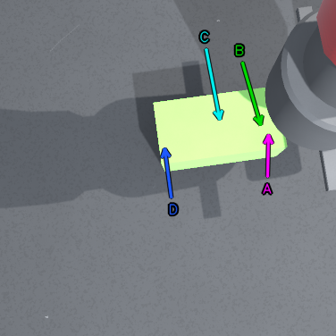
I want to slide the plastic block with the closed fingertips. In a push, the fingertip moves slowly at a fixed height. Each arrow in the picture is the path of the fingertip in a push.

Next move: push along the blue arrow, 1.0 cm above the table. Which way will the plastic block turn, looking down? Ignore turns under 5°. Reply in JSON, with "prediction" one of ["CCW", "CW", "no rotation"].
{"prediction": "CW"}
